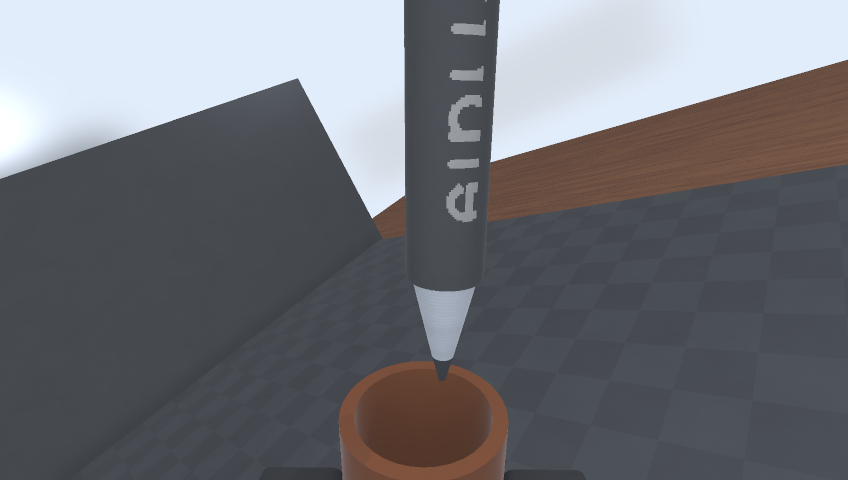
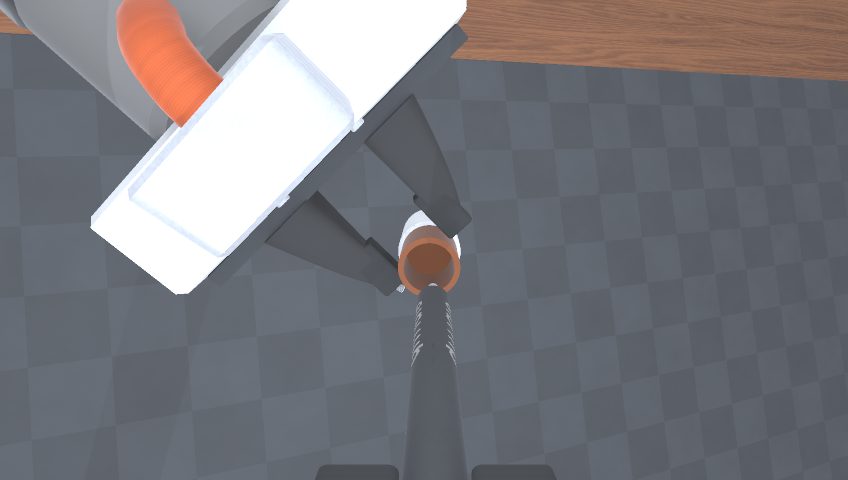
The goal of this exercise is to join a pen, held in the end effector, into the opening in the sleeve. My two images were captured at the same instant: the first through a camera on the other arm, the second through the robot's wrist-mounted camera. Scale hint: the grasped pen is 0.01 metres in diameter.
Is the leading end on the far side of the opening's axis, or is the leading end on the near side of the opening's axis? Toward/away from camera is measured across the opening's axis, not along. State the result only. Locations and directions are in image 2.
Far side
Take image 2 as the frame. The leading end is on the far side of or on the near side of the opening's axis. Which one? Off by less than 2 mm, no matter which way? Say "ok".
Far side
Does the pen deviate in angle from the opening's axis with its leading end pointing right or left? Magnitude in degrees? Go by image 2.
0 deg
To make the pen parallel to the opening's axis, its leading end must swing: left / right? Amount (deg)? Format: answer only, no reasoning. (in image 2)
0 deg
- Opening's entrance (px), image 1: (423, 410)
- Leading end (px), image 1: (442, 378)
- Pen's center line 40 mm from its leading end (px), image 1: (449, 73)
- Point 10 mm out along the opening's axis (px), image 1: (424, 344)
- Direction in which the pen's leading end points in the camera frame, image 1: [-0.01, 0.95, 0.32]
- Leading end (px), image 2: (432, 283)
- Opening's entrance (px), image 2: (429, 267)
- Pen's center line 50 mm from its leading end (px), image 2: (433, 355)
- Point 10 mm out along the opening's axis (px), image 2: (428, 277)
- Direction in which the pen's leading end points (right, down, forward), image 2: [0.02, -0.24, 0.97]
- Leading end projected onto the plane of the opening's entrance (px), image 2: (432, 281)
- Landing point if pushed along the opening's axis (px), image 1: (441, 387)
